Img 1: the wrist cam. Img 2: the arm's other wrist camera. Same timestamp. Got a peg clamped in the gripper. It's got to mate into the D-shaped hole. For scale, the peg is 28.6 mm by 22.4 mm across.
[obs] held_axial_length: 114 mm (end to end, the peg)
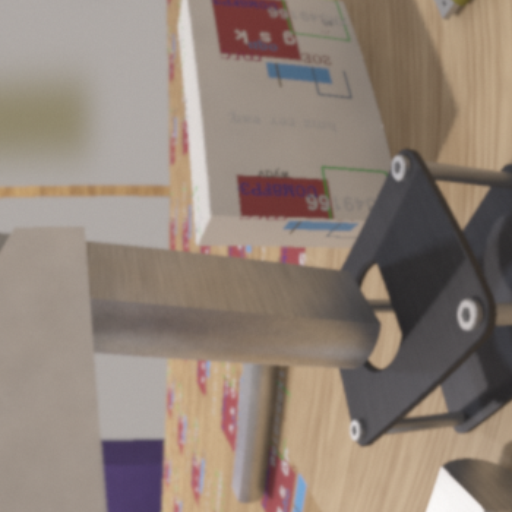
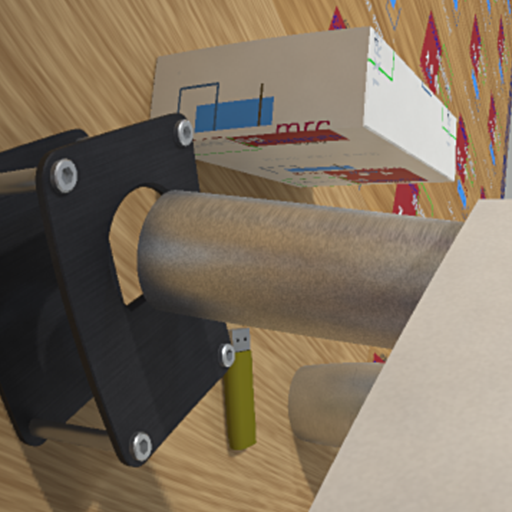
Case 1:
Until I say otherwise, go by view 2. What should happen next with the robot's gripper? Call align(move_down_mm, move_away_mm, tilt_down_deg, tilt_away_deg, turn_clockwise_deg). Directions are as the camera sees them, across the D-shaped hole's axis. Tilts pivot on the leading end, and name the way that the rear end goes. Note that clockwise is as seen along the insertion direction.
align(-0.2, 0.7, -7, -3, 16)
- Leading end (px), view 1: (353, 318)
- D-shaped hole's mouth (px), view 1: (373, 315)
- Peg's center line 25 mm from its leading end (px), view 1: (276, 311)
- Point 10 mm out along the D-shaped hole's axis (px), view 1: (343, 316)
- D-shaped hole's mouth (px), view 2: (151, 250)
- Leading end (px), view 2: (171, 251)
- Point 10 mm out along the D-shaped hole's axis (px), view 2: (182, 250)
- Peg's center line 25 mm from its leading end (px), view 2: (260, 263)
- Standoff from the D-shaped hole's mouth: 7 mm
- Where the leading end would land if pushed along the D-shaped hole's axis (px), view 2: (150, 251)
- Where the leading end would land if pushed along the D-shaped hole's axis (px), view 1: (374, 318)
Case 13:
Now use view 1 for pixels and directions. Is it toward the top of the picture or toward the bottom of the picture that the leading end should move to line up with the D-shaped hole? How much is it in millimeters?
1 mm up
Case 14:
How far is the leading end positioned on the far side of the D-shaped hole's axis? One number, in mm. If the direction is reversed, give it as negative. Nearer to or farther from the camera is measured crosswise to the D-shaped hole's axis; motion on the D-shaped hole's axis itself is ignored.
0
